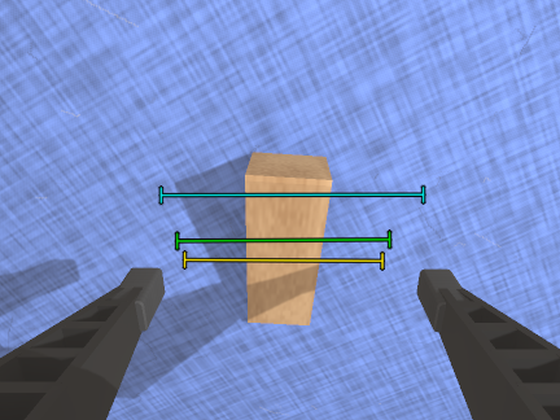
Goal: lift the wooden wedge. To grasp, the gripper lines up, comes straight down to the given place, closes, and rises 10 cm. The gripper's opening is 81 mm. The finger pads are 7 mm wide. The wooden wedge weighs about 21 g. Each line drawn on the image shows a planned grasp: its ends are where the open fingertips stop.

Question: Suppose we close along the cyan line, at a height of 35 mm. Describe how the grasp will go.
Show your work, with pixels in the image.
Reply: Open fingertips: (161, 195) and (423, 194)
Way in: clear.
Between the pads: nothing. They close 8 mm short of it.
Answer: The fingers miss it, and close on air.
